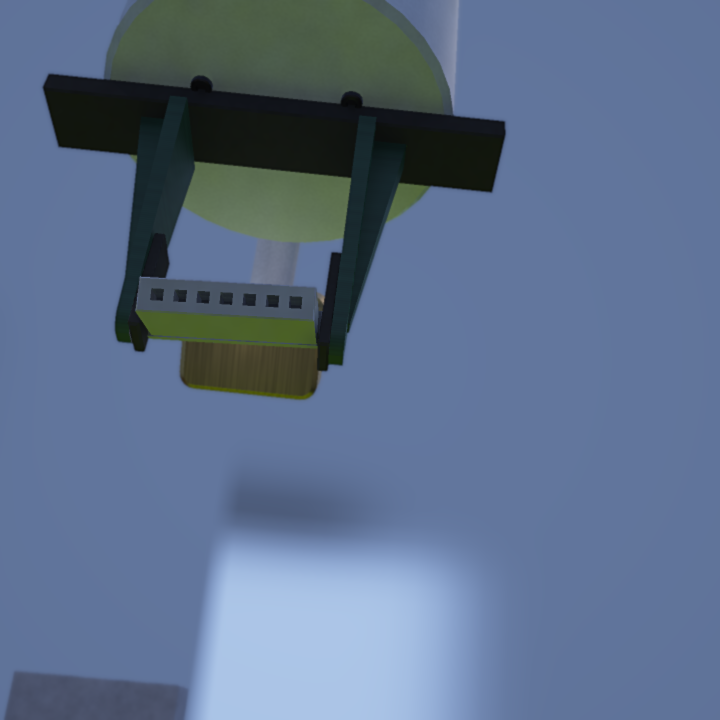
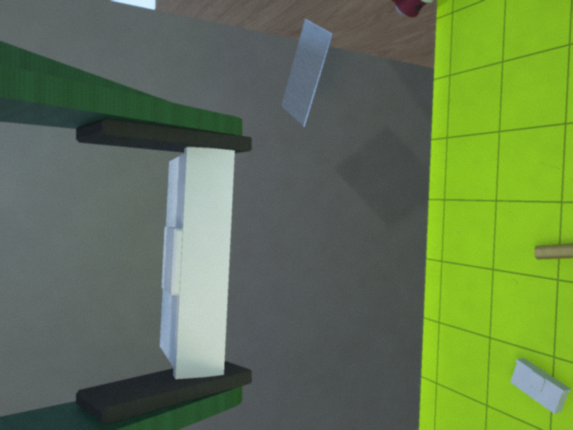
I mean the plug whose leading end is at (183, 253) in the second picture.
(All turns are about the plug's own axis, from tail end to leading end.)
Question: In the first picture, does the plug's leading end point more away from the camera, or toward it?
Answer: Toward
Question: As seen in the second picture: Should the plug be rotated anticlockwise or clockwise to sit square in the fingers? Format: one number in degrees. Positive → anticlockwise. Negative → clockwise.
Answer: 3
